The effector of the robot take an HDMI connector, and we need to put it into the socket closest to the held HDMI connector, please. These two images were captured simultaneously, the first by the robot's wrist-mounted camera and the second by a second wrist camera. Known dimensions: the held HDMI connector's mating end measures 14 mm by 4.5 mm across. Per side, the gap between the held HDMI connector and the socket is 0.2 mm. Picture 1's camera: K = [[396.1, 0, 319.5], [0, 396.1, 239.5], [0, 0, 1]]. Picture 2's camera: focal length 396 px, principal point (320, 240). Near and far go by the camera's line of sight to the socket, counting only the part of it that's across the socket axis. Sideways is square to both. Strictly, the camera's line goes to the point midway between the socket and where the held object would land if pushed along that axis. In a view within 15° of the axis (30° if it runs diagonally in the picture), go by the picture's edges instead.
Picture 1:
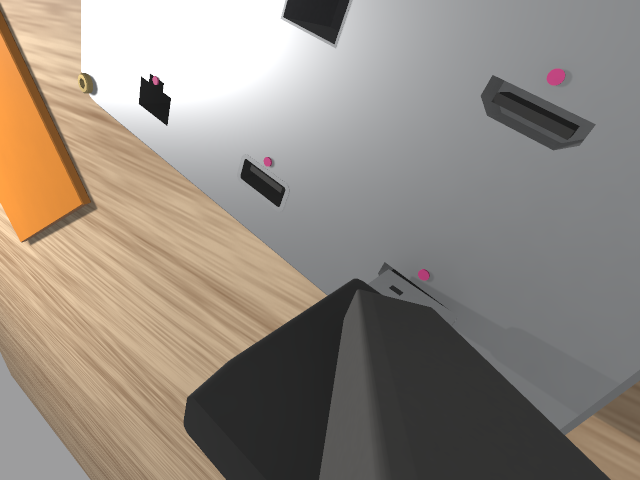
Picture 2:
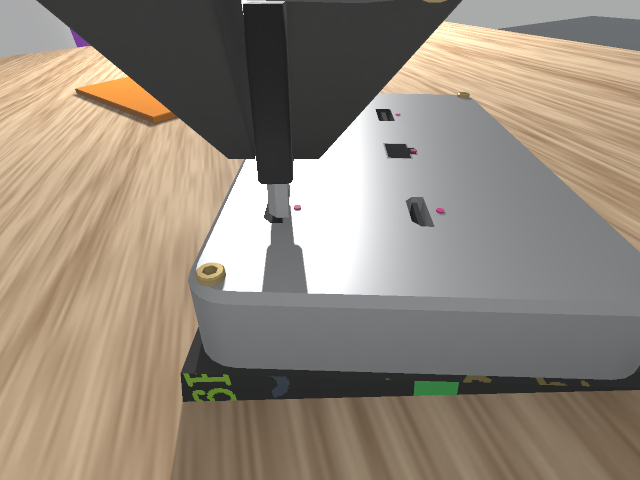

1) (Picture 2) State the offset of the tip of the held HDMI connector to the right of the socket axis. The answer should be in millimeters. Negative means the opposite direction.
1.0

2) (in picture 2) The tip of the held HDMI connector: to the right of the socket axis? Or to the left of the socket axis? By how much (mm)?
right, 1.0 mm

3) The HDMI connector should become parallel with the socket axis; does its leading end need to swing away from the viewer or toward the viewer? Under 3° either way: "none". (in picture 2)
none

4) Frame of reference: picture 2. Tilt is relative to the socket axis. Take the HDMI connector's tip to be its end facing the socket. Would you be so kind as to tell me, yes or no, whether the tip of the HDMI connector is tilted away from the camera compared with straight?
No

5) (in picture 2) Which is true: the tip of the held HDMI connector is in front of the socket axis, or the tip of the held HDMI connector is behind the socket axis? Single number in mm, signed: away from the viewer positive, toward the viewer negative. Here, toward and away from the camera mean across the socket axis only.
-1.9

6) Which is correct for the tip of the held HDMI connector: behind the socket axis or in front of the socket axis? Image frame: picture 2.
in front

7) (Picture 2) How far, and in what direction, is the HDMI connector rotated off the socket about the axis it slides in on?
4 degrees counterclockwise

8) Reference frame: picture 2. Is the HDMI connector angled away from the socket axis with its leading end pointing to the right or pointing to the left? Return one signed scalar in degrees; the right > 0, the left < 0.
1
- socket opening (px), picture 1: (410, 295)
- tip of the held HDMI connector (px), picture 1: (417, 300)
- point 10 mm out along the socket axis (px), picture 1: (385, 319)
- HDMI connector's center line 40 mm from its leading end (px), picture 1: (246, 460)
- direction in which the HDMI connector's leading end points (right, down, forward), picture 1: [0.61, -0.29, 0.74]
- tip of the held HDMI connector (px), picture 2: (280, 204)
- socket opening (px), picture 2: (276, 207)
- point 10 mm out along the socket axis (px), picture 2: (273, 169)
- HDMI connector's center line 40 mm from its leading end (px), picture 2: (266, 10)
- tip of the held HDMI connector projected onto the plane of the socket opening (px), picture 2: (280, 211)
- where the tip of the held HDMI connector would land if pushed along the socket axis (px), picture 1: (421, 296)

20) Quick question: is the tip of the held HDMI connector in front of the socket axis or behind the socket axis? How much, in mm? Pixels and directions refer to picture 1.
in front, 1.5 mm

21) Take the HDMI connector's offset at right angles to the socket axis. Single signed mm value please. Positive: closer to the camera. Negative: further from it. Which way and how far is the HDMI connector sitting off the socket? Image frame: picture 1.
1.5

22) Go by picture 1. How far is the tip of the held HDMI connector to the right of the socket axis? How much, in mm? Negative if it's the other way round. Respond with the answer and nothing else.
1.5

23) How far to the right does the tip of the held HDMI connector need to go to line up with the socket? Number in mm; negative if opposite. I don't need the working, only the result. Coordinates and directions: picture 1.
-1.5
